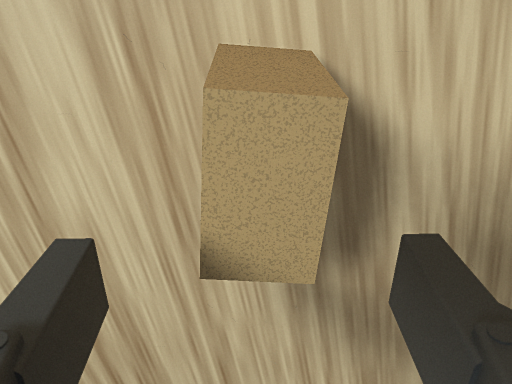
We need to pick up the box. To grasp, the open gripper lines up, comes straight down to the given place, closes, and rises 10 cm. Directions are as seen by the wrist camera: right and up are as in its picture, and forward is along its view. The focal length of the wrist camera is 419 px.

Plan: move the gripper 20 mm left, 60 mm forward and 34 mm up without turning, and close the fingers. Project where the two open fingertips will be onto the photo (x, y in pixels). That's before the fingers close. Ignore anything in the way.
(106, 160) and (295, 158)

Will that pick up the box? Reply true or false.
false

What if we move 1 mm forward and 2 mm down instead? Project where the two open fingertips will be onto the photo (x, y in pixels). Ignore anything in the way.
(103, 281) and (393, 277)

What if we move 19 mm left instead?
(27, 275) and (321, 270)

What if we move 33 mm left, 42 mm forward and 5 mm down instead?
(53, 266) and (265, 263)

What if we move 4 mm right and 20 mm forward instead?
(140, 262) and (387, 258)
